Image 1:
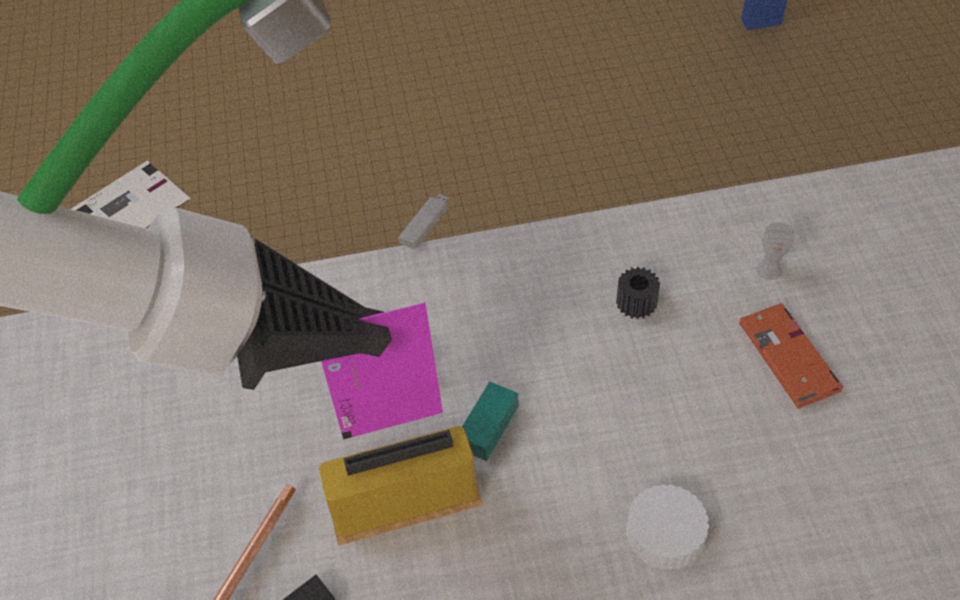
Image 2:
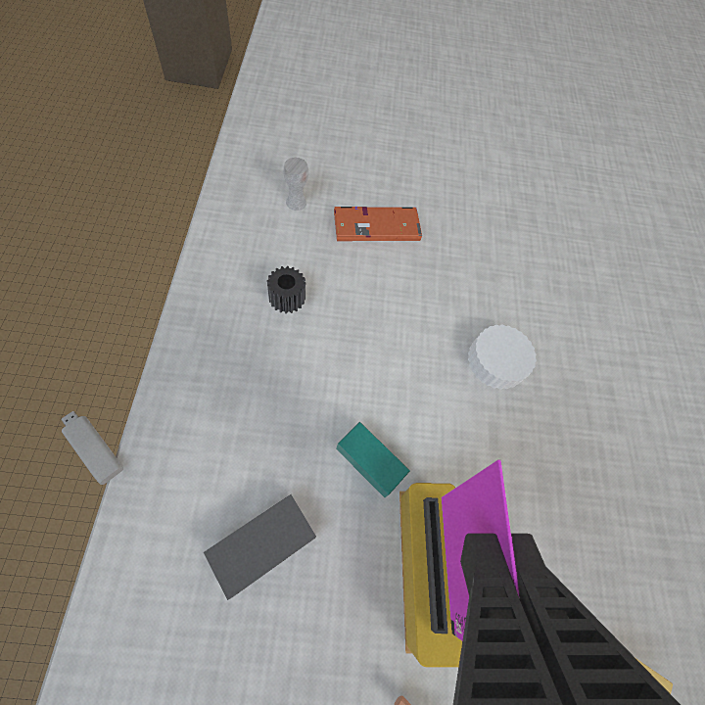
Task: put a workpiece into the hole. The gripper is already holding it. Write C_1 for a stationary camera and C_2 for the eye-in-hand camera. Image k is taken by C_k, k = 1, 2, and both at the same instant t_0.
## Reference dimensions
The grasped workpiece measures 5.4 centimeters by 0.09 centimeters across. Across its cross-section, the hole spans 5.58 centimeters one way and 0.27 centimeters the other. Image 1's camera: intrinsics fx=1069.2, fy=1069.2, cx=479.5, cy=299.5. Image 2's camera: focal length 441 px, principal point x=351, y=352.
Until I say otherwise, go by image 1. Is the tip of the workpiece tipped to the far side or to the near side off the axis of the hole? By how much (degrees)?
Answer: 0°

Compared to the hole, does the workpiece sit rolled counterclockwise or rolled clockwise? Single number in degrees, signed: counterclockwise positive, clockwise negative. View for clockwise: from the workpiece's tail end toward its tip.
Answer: 0

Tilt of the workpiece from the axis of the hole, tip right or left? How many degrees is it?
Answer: 0°
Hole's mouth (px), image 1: x=397, y=448
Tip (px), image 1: x=393, y=425
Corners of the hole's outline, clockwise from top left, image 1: x=346, y=459, x=447, y=432, x=448, y=436, x=347, y=464
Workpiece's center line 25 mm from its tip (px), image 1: x=387, y=396
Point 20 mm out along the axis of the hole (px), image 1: x=393, y=426
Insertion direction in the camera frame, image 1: [0.07, 0.67, 0.74]
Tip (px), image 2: x=447, y=561
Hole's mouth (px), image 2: x=436, y=561
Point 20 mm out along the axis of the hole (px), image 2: x=444, y=561
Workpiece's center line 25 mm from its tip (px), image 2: x=460, y=561
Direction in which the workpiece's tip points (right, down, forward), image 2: [-0.01, 0.43, 0.90]
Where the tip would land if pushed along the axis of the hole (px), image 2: x=437, y=561
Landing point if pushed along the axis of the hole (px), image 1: x=398, y=449
